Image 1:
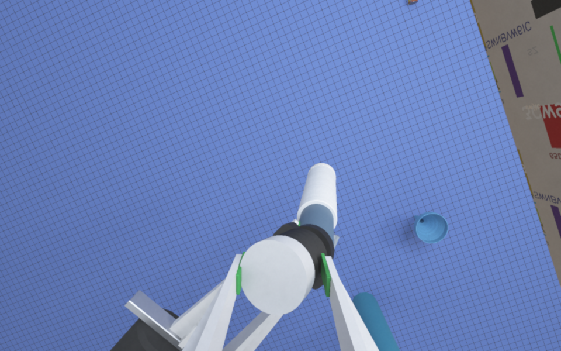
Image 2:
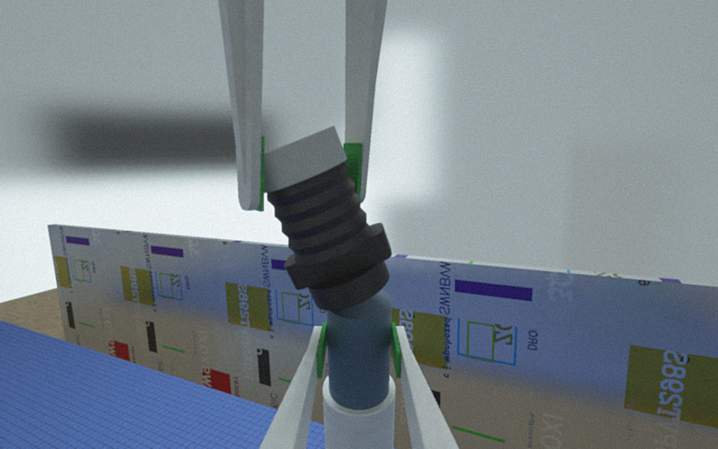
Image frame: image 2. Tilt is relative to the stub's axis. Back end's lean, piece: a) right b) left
b
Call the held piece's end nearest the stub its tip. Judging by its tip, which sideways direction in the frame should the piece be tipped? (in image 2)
Left
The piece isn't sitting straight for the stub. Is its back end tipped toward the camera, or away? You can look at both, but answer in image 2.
Away
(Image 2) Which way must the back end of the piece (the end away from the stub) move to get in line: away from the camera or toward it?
Toward it
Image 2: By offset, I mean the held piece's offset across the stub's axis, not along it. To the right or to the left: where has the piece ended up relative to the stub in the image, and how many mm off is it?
To the left, 2 mm
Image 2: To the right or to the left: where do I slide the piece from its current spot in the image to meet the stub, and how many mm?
To the right, 2 mm
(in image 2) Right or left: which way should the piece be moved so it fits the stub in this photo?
right
